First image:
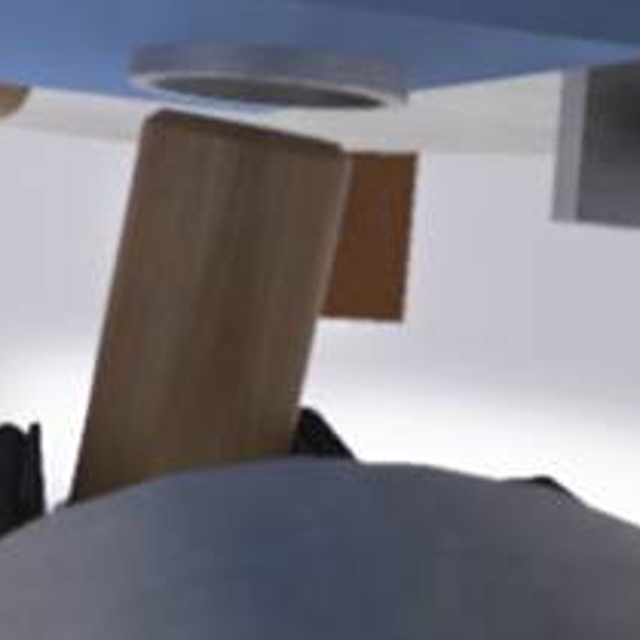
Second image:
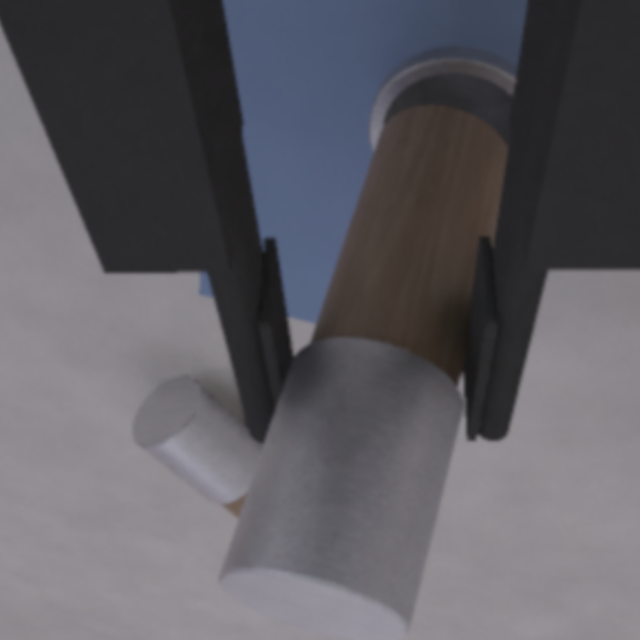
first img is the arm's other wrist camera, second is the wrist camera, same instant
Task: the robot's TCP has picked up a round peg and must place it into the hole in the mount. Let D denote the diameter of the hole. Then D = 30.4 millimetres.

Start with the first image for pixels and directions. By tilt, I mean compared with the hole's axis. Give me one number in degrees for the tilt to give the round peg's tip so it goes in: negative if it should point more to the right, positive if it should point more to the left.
+6°

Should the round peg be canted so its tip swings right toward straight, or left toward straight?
Left

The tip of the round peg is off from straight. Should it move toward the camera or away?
away

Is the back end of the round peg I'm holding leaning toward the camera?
No.
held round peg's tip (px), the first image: [249, 124]
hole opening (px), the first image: [264, 95]
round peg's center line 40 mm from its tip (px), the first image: [187, 423]
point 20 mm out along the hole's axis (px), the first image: [250, 249]
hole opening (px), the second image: [456, 140]
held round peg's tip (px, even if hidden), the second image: [446, 153]
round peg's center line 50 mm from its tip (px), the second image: [384, 362]
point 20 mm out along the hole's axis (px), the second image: [444, 210]
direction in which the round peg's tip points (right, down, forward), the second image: [0.24, -0.88, 0.40]
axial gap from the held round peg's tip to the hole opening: 4 mm
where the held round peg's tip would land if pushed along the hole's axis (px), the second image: [448, 139]
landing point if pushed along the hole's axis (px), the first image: [252, 93]
